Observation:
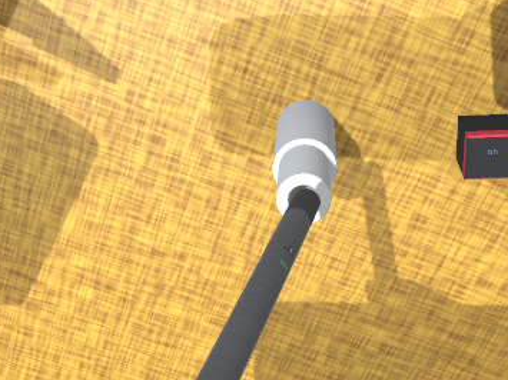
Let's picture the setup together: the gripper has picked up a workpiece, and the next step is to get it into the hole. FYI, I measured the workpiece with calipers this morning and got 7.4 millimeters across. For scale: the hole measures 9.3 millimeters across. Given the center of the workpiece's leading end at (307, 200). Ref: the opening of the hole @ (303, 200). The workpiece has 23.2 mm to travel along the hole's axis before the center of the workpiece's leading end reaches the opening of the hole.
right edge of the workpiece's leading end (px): (317, 201)
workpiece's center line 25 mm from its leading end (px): (285, 243)
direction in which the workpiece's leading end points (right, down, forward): [0.28, -0.50, 0.82]
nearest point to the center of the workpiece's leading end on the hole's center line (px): (302, 235)
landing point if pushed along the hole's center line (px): (307, 166)

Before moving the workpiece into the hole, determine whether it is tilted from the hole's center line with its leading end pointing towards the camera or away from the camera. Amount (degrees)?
1° towards

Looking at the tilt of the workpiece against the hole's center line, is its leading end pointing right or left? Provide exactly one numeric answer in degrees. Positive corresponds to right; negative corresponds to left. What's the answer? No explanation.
11

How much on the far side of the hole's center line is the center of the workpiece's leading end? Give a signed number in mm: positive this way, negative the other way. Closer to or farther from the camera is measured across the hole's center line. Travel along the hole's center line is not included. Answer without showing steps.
-10

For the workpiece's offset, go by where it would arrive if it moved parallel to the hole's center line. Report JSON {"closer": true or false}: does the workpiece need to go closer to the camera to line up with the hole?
{"closer": false}
